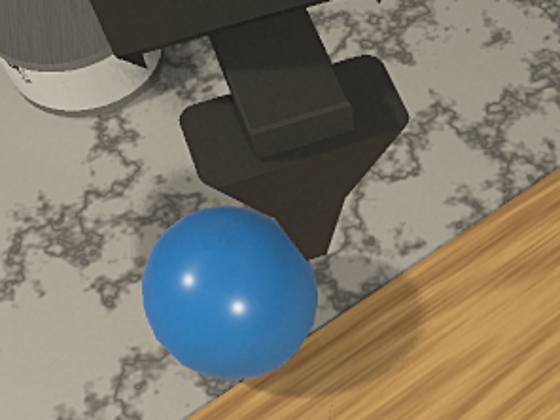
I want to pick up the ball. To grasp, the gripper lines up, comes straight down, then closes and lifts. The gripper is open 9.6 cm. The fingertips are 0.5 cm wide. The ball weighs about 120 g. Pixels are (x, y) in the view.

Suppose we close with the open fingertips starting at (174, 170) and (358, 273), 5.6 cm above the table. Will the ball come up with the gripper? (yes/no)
no
